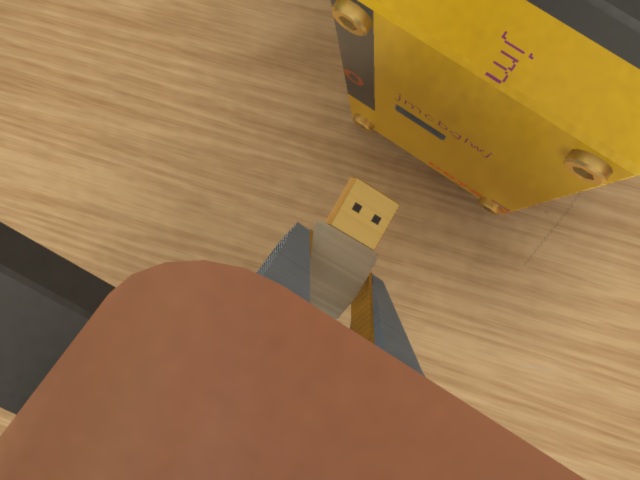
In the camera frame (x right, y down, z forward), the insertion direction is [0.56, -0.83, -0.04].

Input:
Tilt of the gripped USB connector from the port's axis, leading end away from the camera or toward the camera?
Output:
away
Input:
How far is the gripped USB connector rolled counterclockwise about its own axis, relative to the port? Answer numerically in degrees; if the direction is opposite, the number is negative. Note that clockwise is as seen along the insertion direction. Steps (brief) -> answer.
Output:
Across its leading end, its midline runs from [354, 176] to [396, 203]
Matched to the port, that would run from [352, 177] to [399, 203]
So it's rolled about 24° clockwise
Final answer: -24
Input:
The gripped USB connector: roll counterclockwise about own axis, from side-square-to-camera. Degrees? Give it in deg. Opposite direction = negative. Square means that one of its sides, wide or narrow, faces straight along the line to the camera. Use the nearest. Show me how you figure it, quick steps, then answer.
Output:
Across its leading end, its midline runs from [354, 176] to [396, 203]
Square to the camera, that would run from [352, 177] to [399, 203]
So it's rolled about 21° clockwise
Final answer: -21
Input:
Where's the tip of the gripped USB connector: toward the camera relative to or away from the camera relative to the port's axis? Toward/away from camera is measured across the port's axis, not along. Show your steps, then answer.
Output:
Leading end at [375, 190], port at [419, 122]
Gap along the axis ≈ 16.4 mm
Pushed straight in, it lands at [417, 129]
Its miss has a component of 6.5 px away from the camera
Scale that way ≈ 1.08 px/mm
Offset = 6.5 / 1.08 = 6.0 mm
Final answer: away
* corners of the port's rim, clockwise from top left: [395, 103], [446, 136], [443, 141], [394, 109]
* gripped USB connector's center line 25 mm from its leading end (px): [320, 288]
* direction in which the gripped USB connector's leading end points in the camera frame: [0.50, -0.87, 0.01]
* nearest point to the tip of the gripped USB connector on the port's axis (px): [375, 187]
